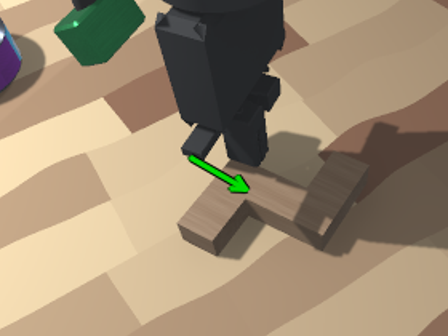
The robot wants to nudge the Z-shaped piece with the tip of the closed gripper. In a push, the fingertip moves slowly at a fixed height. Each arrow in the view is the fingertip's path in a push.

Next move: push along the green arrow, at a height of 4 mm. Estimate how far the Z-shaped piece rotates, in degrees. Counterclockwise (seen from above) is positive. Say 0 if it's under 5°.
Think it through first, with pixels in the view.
The push goes from (191, 158) to (245, 189).
In the view, it goes mostly right.
The center of mass is at (277, 202). Projected to the push's height, it's at (277, 207).
The push's line passes through the center of mass.
Pushing right, through the center of mass, slides it with almost no turn.
Answer: 0
